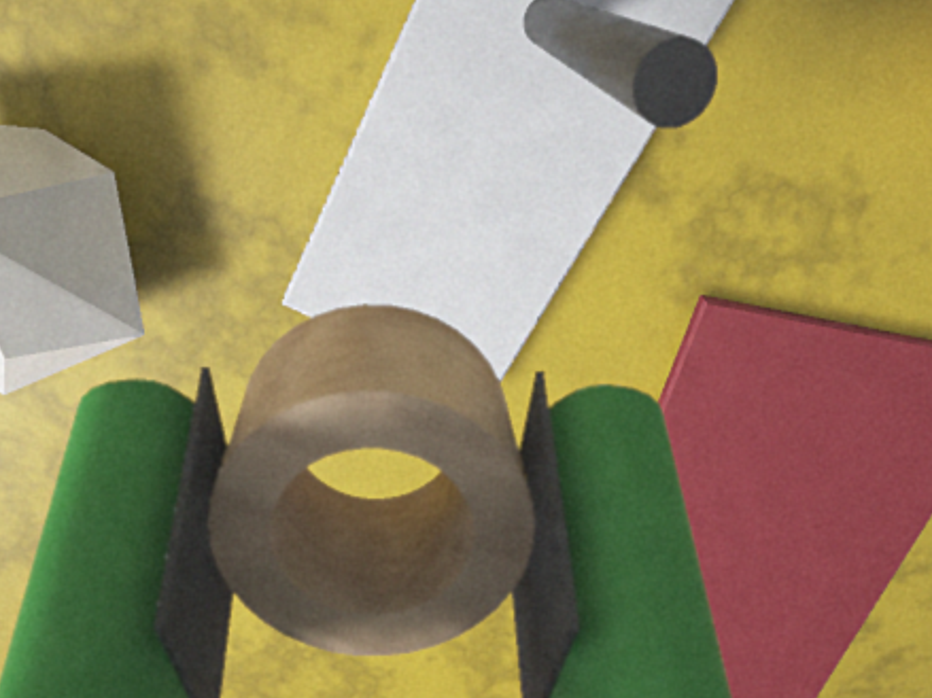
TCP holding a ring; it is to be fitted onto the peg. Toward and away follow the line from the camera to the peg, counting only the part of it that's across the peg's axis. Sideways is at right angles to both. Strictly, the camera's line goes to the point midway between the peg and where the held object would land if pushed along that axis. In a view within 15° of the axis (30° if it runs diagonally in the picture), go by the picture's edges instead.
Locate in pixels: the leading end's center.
(375, 428)

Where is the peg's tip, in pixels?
(675, 83)

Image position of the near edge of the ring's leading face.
(316, 314)

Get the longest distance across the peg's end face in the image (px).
97

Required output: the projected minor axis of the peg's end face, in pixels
80

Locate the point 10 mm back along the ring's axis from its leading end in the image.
(373, 489)

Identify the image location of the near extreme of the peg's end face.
(664, 40)

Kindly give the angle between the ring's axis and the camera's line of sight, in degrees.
28.9

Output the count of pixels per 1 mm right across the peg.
14.2

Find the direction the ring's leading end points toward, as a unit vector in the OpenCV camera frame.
[-0.02, -0.53, 0.85]

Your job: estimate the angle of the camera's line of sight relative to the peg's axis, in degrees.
18.4

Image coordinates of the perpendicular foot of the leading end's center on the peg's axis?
(684, 88)

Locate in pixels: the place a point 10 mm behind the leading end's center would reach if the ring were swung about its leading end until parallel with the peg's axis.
(373, 489)

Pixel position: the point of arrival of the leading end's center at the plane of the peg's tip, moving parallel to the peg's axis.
(375, 416)

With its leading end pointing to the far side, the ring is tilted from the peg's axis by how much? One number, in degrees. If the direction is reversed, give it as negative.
0.0

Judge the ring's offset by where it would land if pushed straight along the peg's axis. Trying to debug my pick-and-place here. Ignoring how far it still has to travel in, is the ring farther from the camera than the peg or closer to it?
Farther

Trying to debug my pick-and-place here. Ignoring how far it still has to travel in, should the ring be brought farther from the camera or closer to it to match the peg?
Closer

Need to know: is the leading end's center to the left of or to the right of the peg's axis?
Left
